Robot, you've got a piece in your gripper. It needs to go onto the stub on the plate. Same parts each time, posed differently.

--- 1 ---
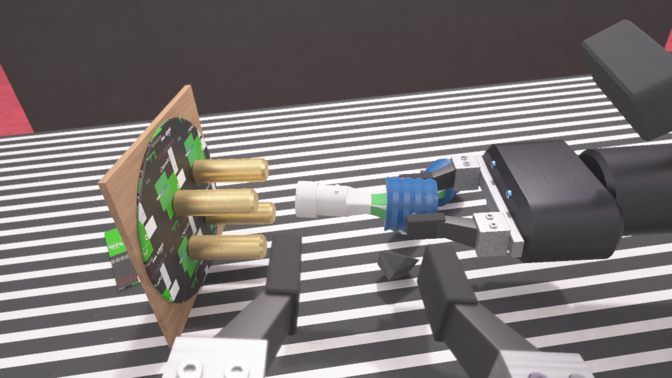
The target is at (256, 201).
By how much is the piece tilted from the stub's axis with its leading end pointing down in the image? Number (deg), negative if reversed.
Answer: -4.2
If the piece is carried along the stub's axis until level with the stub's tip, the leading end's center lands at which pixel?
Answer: (256, 199)

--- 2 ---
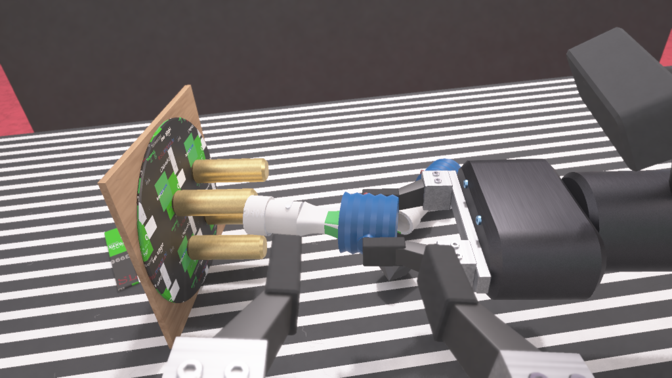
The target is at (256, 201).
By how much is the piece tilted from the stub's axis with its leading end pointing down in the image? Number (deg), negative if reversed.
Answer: -5.2
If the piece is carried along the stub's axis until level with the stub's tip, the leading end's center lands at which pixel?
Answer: (246, 214)

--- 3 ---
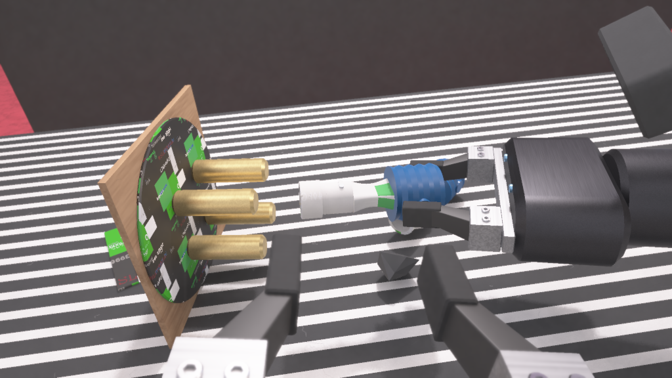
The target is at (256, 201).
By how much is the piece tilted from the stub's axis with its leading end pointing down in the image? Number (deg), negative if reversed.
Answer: 3.1
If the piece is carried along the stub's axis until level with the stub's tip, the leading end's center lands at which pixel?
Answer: (250, 201)

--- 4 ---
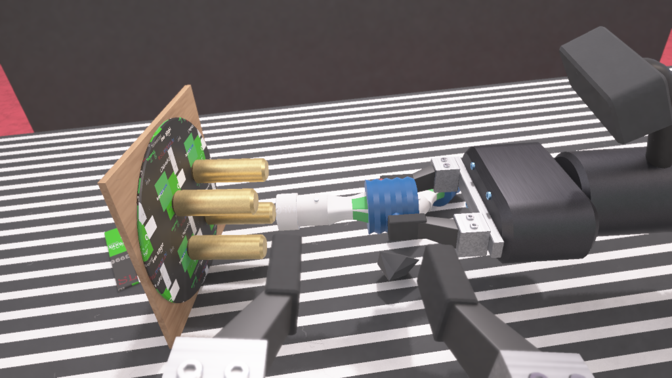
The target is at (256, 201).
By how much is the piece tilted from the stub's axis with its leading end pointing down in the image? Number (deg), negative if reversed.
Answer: 2.5
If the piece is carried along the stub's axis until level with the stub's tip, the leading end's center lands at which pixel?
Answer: (255, 212)

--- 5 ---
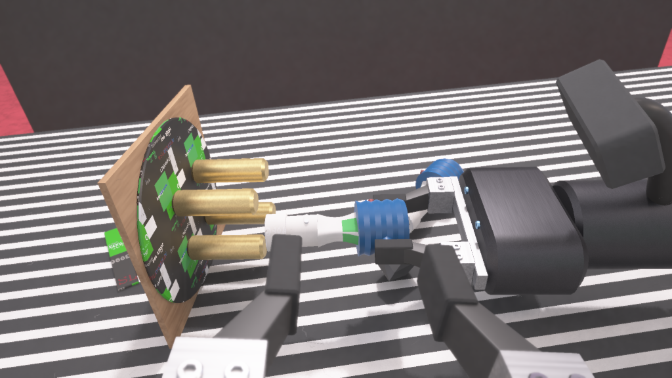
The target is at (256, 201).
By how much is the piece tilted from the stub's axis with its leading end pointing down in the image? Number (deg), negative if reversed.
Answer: 1.9
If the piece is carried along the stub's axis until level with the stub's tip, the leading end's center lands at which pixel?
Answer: (253, 233)

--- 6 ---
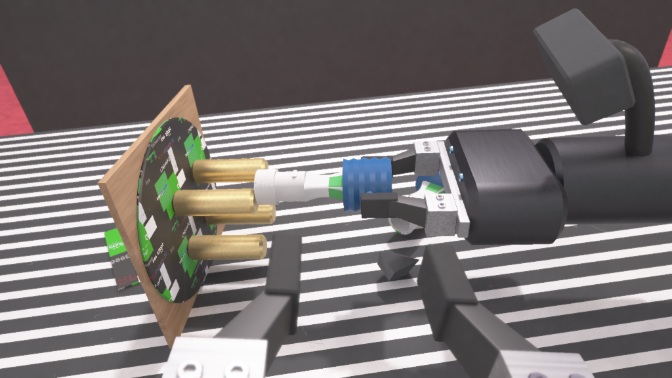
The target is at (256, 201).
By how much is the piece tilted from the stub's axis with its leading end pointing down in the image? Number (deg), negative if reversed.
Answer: 0.0
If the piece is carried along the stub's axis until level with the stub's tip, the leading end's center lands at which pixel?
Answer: (257, 187)

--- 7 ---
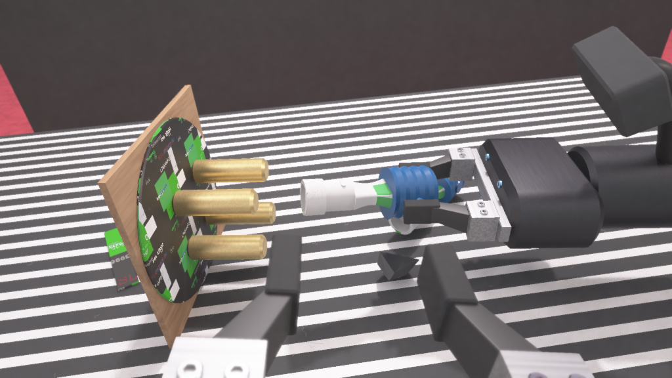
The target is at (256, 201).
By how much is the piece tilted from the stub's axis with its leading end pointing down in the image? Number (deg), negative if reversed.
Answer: 2.0
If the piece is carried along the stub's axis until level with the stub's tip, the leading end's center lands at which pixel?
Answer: (255, 198)

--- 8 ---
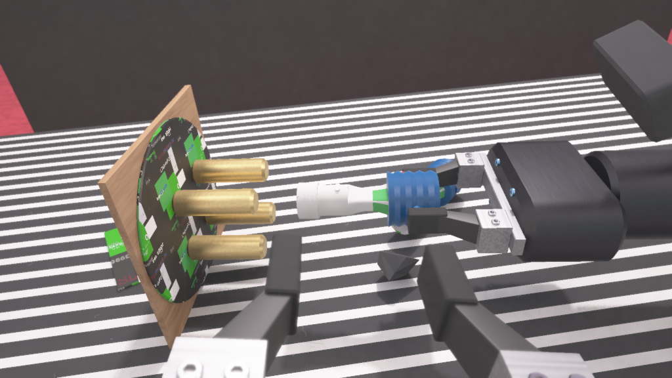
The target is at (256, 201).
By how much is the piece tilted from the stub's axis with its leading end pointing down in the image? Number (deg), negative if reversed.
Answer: 0.0
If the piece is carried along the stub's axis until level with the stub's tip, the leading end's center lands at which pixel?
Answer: (256, 201)
